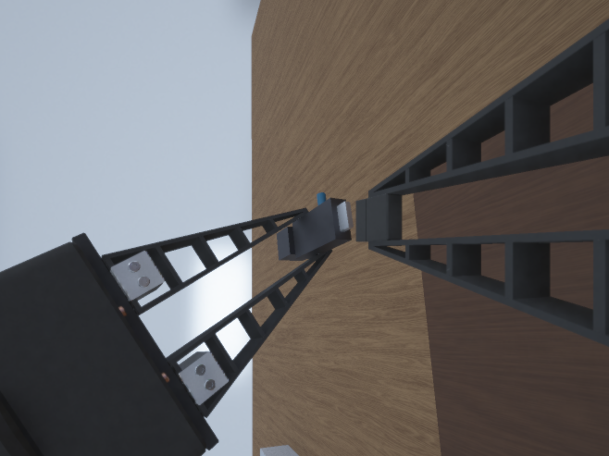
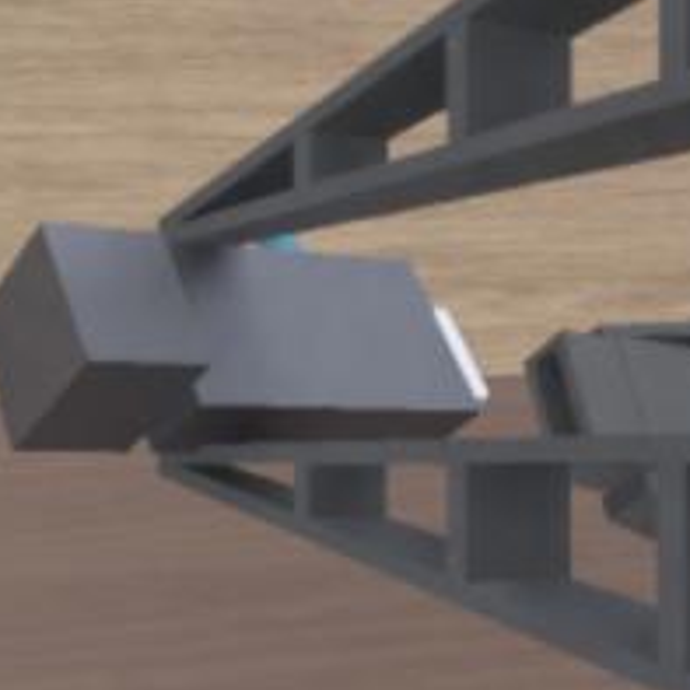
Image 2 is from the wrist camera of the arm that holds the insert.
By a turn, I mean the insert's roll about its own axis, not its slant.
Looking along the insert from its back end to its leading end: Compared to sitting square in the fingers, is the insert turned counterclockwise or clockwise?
Counterclockwise
